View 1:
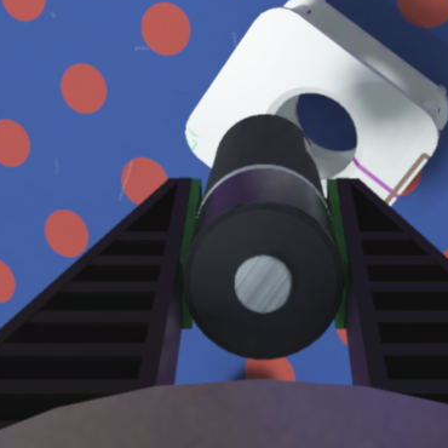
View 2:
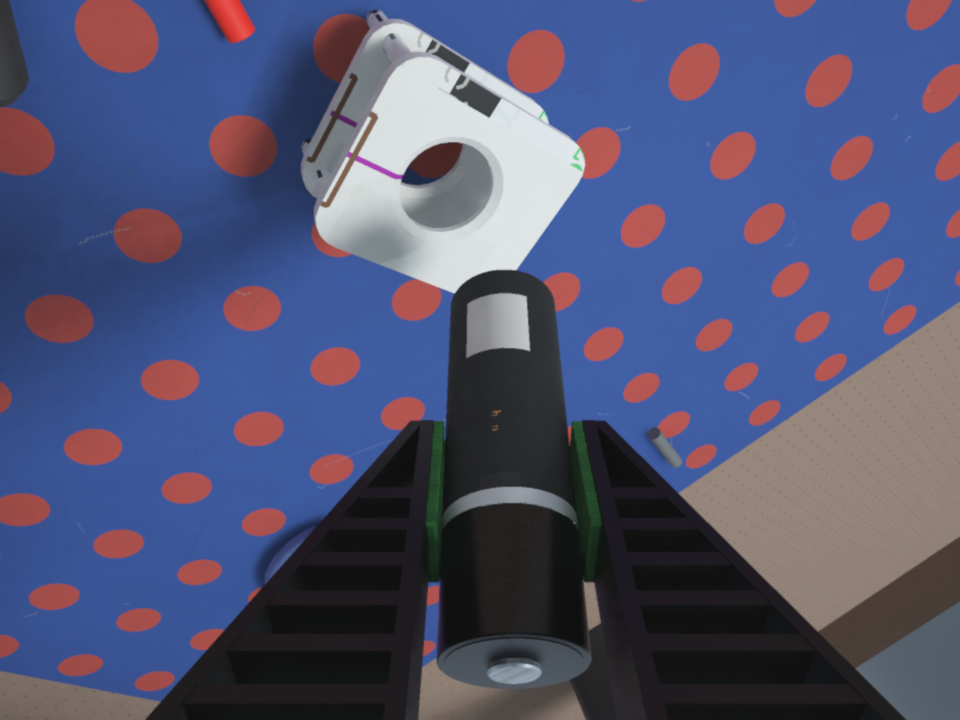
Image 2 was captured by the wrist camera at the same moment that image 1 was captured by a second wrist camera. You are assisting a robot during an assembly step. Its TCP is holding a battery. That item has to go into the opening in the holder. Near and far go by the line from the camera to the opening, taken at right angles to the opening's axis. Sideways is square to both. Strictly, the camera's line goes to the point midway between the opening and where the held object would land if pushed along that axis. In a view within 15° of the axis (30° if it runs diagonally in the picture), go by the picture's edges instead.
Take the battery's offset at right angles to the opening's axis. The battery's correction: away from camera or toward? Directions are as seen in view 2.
Toward the camera.
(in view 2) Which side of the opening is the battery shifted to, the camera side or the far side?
The far side, 5.4 mm.
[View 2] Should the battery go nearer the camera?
Yes
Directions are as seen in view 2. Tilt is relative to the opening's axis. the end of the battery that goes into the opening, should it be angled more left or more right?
left
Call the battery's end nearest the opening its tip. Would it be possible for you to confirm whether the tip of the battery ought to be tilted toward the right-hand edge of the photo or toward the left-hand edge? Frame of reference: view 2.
It ought to be tilted toward the left-hand edge.
